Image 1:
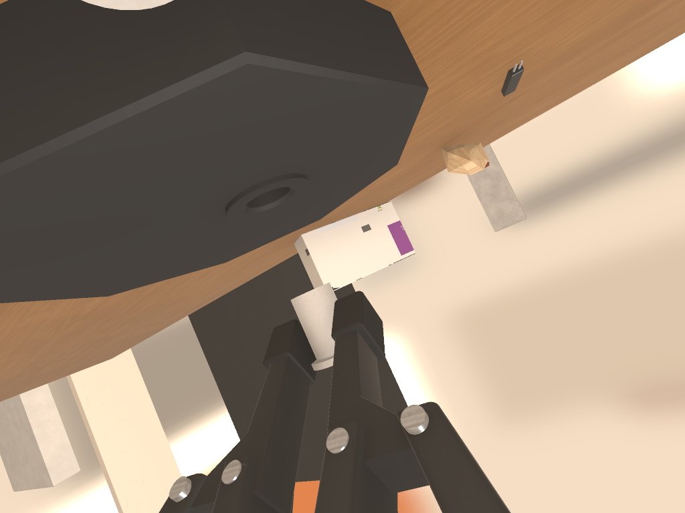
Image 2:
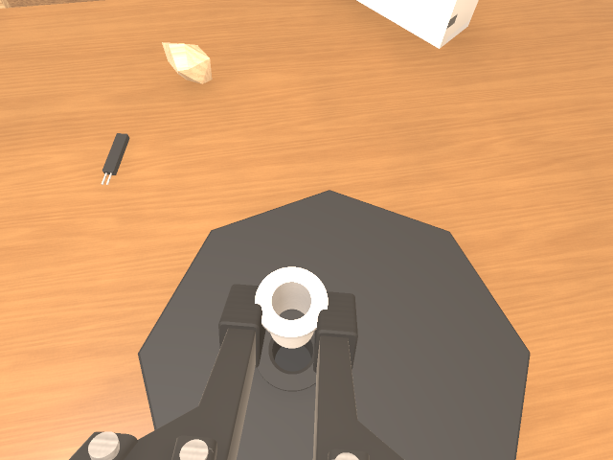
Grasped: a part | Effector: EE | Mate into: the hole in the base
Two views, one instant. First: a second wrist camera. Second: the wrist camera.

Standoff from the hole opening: 32.4 mm
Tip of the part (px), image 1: (310, 291)
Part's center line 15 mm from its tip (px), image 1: (329, 334)
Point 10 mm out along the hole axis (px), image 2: (292, 342)
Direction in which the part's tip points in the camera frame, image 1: [-0.41, -0.91, 0.07]
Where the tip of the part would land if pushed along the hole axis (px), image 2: (292, 349)
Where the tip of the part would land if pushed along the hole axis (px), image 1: (269, 200)

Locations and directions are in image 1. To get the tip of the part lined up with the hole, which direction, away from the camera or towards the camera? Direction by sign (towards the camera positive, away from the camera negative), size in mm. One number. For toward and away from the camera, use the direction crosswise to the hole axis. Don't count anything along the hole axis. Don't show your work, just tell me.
-0.2
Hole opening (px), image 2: (292, 349)
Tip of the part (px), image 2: (291, 325)
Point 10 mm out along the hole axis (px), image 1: (282, 228)
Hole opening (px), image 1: (269, 200)
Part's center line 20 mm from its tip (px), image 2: (291, 303)
